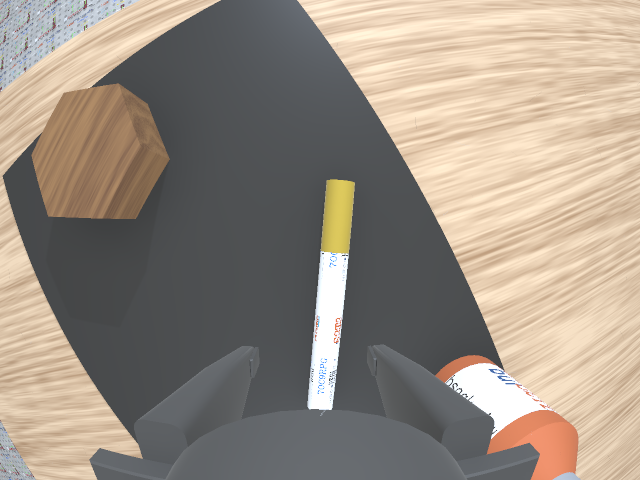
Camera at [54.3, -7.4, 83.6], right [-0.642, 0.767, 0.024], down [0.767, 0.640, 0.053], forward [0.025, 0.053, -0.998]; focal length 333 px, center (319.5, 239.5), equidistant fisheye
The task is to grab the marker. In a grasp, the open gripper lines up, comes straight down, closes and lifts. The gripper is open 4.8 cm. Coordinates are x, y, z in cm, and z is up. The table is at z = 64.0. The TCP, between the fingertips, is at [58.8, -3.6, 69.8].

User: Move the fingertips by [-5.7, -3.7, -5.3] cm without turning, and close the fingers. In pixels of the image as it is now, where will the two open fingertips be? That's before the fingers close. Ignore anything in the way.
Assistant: [285, 206] and [368, 206]

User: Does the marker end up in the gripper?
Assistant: Yes.

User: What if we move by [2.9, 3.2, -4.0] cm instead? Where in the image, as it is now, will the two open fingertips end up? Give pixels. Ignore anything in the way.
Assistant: [282, 394] and [362, 393]

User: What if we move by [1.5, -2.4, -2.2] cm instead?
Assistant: [211, 329] and [303, 331]

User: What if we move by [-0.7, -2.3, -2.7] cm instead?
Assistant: [240, 297] and [334, 297]

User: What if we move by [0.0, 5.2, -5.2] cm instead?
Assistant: [338, 371] and [412, 366]
